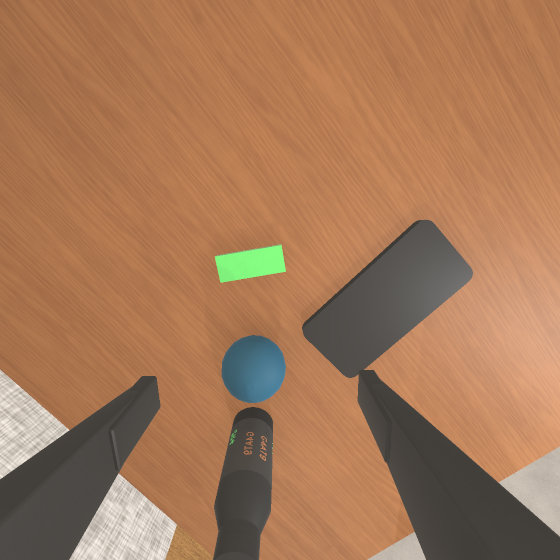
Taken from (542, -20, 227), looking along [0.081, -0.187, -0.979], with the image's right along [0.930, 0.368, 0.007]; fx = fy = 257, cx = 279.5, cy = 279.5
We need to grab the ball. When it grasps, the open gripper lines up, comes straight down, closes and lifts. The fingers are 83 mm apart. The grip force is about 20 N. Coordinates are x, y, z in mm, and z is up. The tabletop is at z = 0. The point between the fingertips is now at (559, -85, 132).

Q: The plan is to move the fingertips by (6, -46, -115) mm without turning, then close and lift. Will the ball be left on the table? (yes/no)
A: no

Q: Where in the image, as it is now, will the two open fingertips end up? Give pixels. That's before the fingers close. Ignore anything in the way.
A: (209, 356) and (302, 353)
